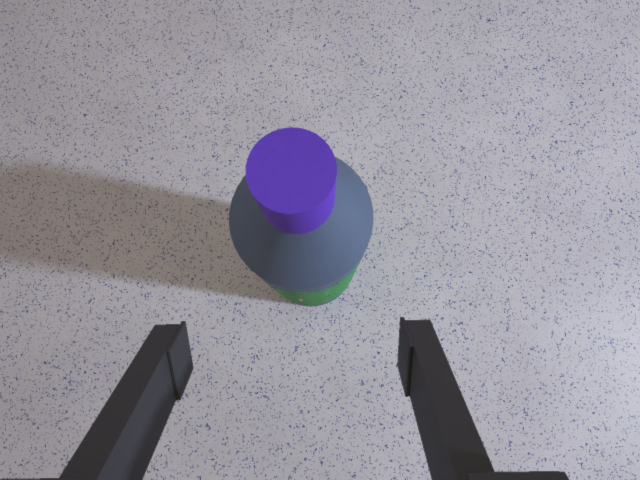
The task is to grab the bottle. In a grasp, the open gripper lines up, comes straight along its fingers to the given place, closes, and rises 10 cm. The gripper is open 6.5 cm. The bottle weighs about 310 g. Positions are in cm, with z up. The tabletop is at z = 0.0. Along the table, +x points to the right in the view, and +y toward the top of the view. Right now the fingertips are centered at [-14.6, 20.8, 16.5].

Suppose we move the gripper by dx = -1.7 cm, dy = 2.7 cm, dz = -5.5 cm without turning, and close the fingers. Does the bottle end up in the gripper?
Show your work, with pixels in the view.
Open fingertips: [194, 280] and [337, 278]
Their height above the table: 11.0 cm
Way in: a finger hits the bottle at [339, 275].
Answer: No

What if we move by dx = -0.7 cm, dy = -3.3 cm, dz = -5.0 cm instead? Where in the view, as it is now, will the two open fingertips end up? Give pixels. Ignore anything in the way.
[205, 423] and [363, 420]

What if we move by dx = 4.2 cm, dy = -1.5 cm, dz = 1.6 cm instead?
[325, 404] and [569, 400]
